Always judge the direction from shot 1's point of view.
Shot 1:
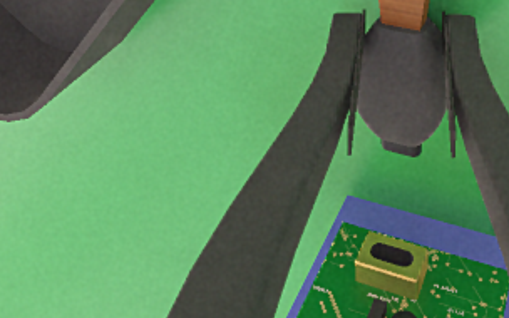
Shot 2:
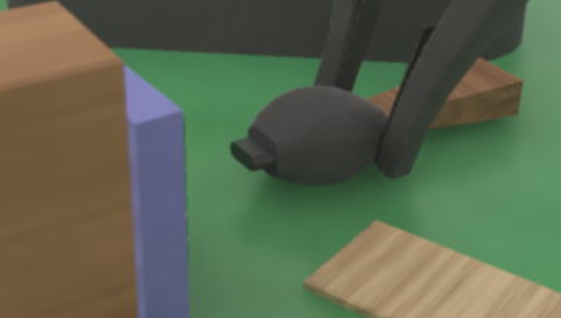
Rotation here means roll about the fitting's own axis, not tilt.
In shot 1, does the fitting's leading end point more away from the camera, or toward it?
Away
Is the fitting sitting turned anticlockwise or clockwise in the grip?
Clockwise
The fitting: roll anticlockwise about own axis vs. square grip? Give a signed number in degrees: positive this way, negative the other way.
-18
